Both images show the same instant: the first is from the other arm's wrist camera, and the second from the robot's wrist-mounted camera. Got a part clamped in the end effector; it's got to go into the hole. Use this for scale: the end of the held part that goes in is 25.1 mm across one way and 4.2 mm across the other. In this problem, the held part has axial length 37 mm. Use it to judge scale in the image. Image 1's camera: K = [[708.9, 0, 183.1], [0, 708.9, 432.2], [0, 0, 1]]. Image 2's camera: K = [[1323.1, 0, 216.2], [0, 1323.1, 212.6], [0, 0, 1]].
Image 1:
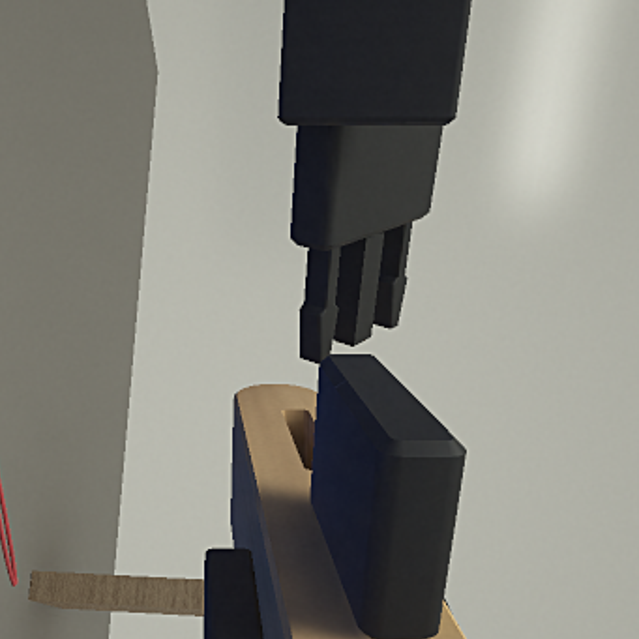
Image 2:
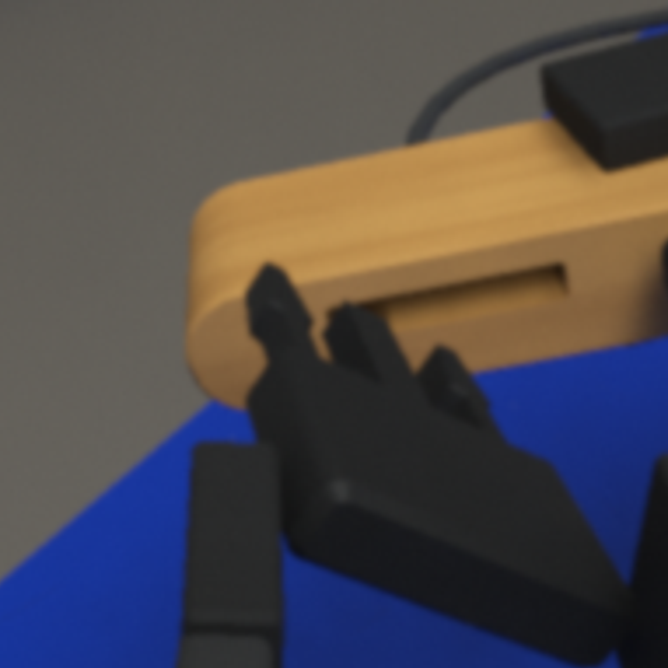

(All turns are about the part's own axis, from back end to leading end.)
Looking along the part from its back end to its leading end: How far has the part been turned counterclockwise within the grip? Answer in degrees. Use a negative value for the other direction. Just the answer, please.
-30
